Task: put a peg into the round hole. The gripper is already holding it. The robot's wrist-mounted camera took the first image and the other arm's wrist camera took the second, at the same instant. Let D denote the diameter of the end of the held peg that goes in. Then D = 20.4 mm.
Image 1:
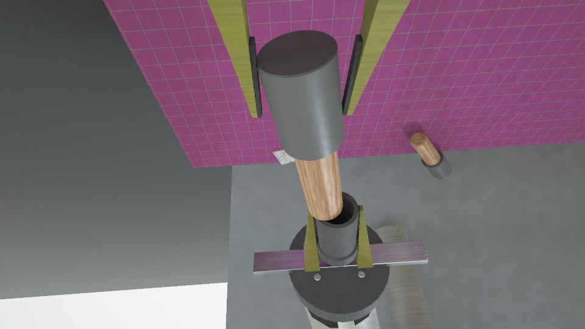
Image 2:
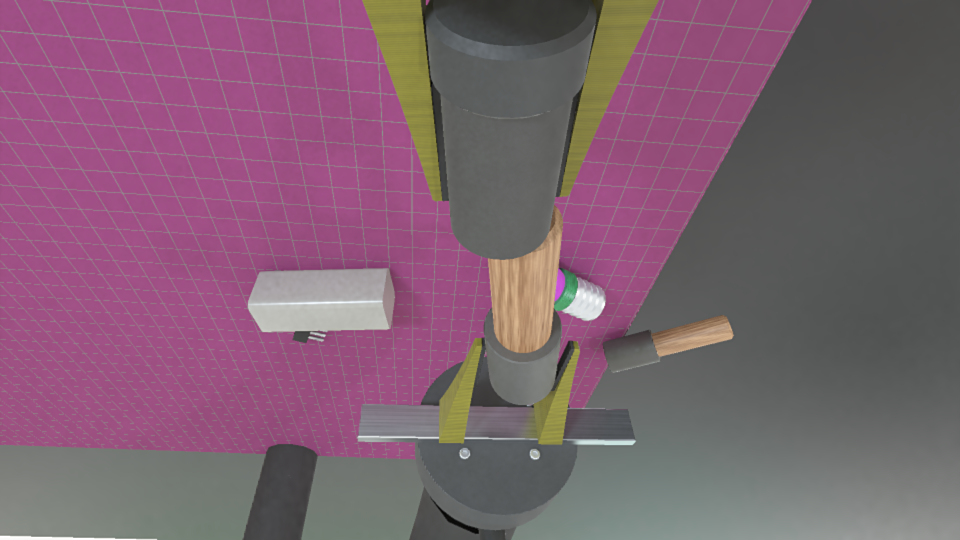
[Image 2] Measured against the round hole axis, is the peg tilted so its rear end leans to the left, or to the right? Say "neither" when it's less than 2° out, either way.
right
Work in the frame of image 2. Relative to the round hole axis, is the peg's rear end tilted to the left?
no
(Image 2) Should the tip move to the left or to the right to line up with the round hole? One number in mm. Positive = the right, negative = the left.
-5.9
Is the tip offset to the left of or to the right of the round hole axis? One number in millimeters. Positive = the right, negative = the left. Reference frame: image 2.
+5.9
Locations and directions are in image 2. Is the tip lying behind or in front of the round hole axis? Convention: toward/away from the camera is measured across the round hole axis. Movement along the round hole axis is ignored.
behind
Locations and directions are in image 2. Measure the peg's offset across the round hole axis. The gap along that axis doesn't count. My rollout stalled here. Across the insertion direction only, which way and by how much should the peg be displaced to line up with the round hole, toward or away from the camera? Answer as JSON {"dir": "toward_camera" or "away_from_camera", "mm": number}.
{"dir": "toward_camera", "mm": 2.2}
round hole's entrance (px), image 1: (336, 208)
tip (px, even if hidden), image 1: (325, 206)
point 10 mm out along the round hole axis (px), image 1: (336, 199)
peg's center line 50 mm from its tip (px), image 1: (314, 151)
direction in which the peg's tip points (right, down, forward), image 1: [0.19, 0.63, 0.75]
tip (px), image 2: (523, 217)
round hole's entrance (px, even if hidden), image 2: (500, 219)
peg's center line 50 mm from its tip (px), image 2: (522, 312)
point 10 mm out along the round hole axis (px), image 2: (499, 243)
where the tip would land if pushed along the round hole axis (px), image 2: (524, 214)
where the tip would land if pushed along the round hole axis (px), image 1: (325, 207)
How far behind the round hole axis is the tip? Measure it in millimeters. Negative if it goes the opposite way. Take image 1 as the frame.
+1.0
